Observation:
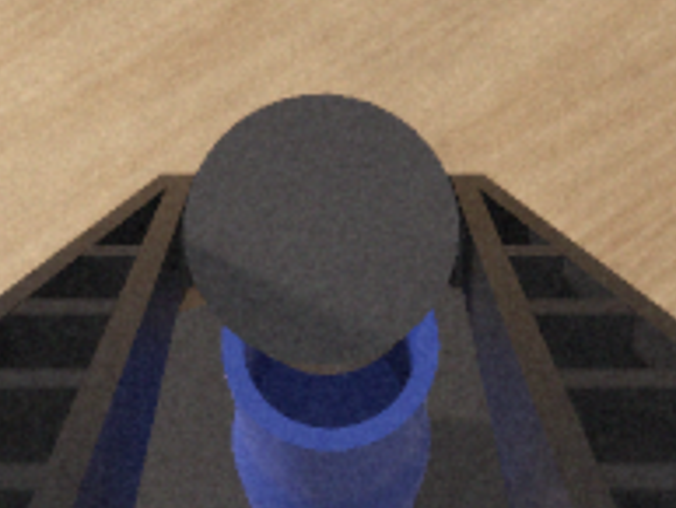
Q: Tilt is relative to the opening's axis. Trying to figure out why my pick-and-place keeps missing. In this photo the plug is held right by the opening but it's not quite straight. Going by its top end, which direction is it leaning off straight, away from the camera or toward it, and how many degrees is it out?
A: Toward the camera, 12°
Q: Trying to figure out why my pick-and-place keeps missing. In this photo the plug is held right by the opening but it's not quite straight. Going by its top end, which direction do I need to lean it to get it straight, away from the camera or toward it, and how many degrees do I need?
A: Away from the camera, 12°
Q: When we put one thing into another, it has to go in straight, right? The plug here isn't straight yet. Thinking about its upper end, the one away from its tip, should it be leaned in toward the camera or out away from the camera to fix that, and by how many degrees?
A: Out away from the camera, 12 degrees.
